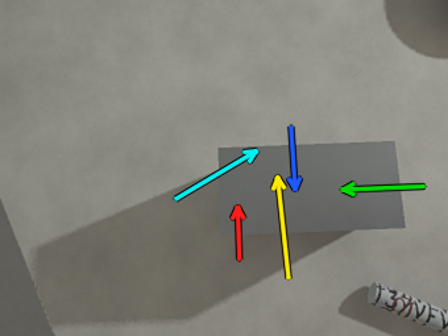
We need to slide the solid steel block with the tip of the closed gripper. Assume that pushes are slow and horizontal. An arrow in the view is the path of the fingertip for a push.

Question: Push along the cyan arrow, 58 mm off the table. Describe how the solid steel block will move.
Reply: It slides, and turns clockwise by about 15° (seen from above).
